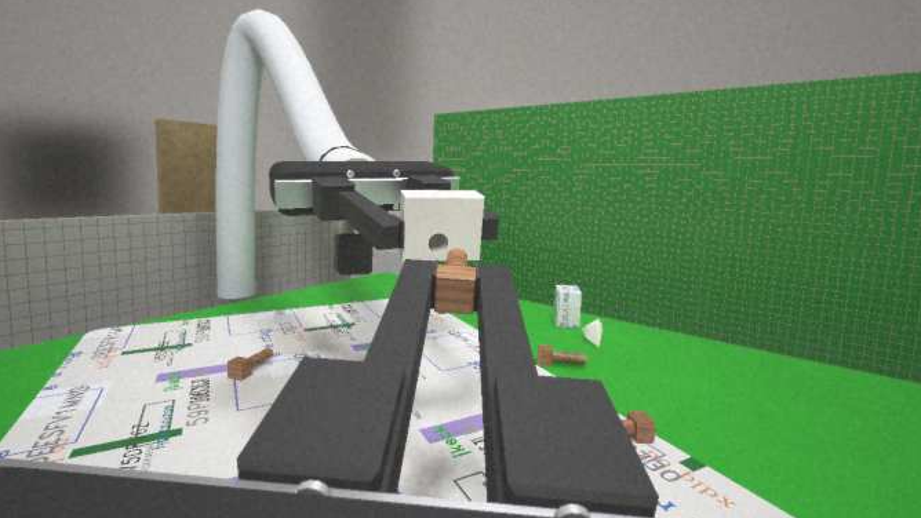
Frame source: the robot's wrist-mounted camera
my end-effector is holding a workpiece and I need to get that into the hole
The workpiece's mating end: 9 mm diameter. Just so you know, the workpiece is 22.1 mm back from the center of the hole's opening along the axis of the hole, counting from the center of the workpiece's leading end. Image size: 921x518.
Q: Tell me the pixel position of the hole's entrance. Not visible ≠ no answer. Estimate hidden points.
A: (438, 243)
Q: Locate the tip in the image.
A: (457, 257)
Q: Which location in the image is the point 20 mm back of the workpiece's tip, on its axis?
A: (456, 274)
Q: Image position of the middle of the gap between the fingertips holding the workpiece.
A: (455, 277)
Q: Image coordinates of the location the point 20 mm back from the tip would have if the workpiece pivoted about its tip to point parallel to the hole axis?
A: (469, 274)
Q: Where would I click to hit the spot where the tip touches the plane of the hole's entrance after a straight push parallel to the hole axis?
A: (446, 242)
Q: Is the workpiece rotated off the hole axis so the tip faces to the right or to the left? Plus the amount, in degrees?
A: Right, 15°
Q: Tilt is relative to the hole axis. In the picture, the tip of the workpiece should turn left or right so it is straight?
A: left
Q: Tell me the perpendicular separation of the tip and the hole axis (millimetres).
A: 3.8 mm
